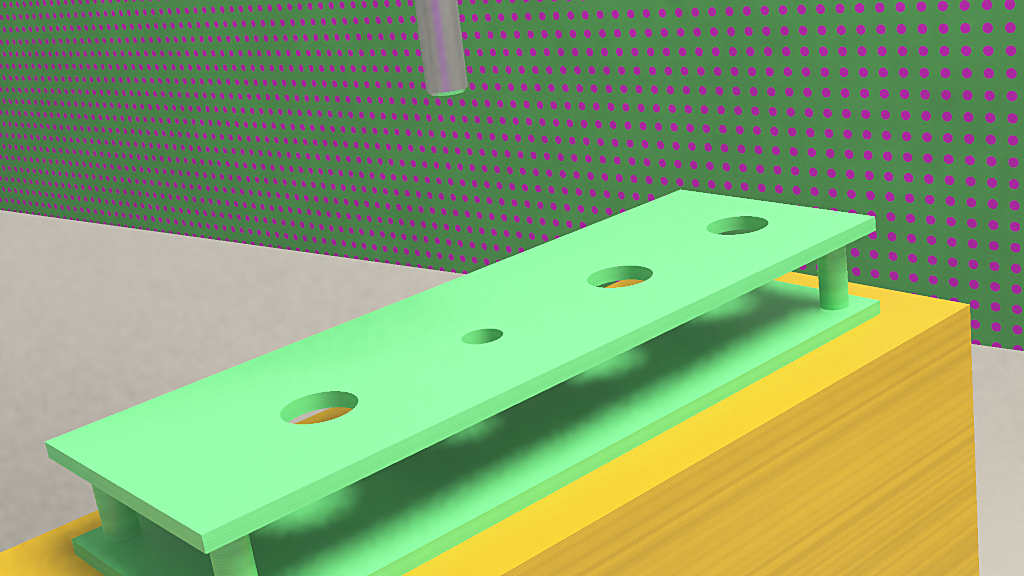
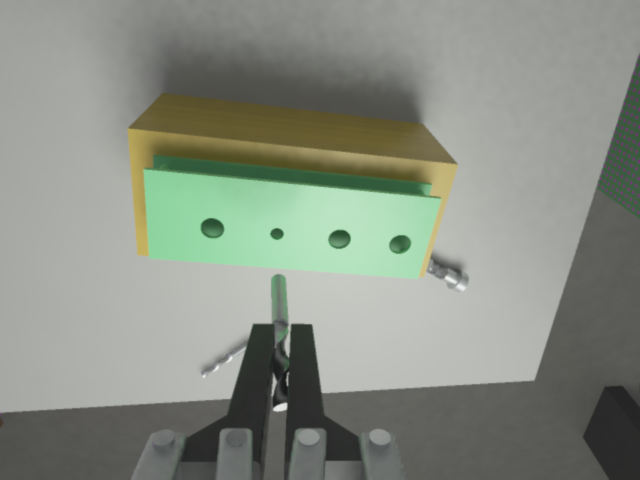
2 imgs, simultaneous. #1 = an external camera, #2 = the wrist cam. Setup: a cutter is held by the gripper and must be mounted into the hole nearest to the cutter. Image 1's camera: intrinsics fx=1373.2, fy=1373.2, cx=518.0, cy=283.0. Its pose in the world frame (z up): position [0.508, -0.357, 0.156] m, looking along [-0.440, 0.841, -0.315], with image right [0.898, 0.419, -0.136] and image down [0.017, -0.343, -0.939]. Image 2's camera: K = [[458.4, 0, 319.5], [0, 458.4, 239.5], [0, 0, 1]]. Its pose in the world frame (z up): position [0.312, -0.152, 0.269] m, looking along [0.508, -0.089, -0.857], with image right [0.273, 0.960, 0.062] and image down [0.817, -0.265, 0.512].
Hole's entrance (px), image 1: [482, 336]
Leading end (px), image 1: [447, 92]
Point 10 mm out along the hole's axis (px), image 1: [472, 273]
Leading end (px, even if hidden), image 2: [278, 279]
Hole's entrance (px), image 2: [277, 234]
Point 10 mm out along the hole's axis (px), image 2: [276, 245]
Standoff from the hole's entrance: 36.8 mm
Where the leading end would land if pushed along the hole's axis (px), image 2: [279, 232]
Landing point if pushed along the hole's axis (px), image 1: [484, 332]
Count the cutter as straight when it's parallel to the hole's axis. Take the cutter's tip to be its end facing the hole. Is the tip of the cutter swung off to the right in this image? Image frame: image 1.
No.
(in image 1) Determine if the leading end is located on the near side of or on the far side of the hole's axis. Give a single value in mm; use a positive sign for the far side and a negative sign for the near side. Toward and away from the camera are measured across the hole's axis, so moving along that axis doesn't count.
1.3
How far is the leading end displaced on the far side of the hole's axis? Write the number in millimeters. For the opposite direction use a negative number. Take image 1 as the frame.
1.3
